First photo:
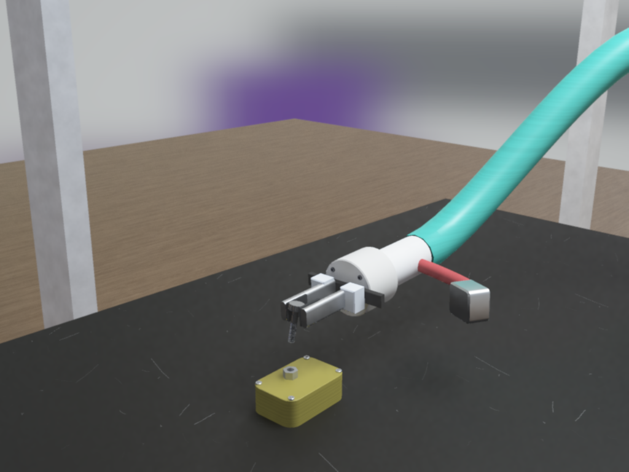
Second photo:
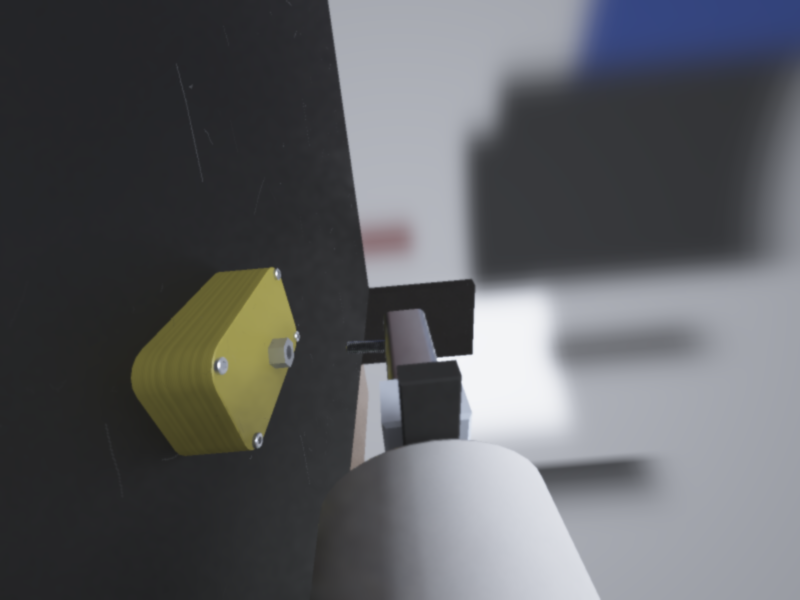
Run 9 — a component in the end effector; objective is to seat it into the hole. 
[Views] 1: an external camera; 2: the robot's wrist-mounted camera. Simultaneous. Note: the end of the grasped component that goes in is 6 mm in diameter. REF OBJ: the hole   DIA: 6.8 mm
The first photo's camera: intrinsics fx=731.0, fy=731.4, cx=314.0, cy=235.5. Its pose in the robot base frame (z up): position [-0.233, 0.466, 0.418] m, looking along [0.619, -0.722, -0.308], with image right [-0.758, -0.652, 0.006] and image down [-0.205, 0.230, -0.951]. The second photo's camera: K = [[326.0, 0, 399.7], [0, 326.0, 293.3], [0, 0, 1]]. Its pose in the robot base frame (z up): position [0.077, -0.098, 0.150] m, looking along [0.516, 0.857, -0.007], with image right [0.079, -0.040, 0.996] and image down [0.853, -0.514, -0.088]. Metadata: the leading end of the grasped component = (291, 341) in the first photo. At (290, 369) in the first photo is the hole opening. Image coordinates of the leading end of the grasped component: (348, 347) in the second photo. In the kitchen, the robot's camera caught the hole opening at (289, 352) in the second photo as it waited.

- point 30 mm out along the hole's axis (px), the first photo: (290, 340)
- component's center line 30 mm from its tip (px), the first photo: (295, 310)
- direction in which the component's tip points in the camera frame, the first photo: [-0.15, 0.96, 0.24]
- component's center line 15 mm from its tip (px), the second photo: (379, 346)
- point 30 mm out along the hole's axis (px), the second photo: (352, 346)
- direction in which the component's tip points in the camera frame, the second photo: [-0.98, 0.07, 0.16]
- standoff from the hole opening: 28 mm
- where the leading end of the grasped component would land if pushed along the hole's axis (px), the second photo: (288, 353)
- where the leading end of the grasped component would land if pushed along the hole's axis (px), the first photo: (291, 369)
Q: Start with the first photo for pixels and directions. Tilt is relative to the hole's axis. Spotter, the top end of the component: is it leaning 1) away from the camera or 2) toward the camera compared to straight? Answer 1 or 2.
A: 1
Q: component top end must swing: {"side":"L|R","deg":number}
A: {"side":"L","deg":8}
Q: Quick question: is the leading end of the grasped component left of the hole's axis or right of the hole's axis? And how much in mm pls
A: right, 1 mm
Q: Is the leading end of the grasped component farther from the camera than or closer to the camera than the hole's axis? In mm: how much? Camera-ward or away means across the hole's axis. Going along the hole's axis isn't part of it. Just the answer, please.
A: 0 mm
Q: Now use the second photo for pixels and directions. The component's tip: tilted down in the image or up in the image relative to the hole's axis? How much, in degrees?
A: up, 2°
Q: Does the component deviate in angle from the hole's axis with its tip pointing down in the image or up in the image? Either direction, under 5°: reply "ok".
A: ok
